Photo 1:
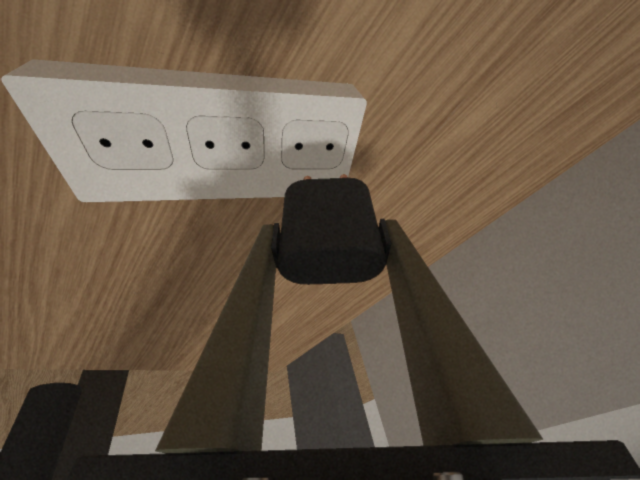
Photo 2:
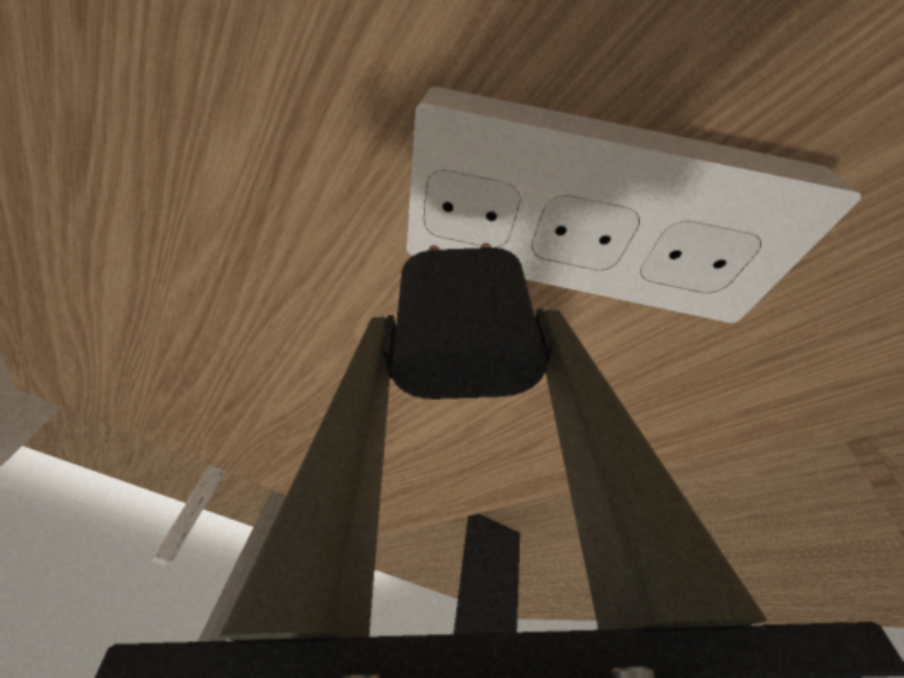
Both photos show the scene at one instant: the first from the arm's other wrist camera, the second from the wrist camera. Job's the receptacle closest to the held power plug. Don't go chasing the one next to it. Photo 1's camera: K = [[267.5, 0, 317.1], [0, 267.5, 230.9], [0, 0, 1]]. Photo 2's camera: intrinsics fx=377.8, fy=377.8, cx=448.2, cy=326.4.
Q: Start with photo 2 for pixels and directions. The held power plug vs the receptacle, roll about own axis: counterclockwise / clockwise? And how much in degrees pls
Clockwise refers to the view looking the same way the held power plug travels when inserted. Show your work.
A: Across its tip, its midline runs from [428, 249] to [491, 246]
Matched to the receptacle, that would run from [428, 244] to [490, 251]
So it's rolled about 10° counterclockwise
Answer: Counterclockwise, 10 degrees

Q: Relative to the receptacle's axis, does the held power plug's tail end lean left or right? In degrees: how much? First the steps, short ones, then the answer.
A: Tip at [459, 248]
50 mm back along its center line: [467, 352]
If it were straight, that would be at [433, 348]
The difference has a component of 32.9 px right
At about 3.57 px/mm, that's 32.9 / 3.57 = 9.2 mm
Its tail end leans asin(9.2 / 50) = 11° that way, so its tip points left
Answer: Right, 11 degrees

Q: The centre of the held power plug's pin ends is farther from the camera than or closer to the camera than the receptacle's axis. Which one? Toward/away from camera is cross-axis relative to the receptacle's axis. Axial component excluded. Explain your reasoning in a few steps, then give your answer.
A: Photo 2: tip at [459, 248], receptacle at [469, 211]
Photo 1: tip at [325, 177], receptacle at [314, 146]
Let g be the gap along the axis, d the offset away from photo 2's camera, and s the offset to the right in photo 2
s ≈ -0.2 mm
In photo 2 it looks 13.4 mm out along the axis: 0.49 g + 0.87 d = 13.4
In photo 1 it looks 16.7 mm out along the axis: 0.52 g - 0.74 d - 0.42 s = 16.7
Solving: g = 29.9 mm, d = -1.4 mm
Answer: Closer
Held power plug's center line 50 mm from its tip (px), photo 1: [330, 251]
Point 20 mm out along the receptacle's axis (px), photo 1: [321, 165]
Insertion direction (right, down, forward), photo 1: [-0.20, -0.72, 0.67]
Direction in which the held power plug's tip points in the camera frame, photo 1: [-0.02, -0.73, 0.69]
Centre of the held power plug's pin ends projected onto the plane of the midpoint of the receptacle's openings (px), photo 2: [469, 208]
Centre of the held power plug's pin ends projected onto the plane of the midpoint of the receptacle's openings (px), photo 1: [314, 148]
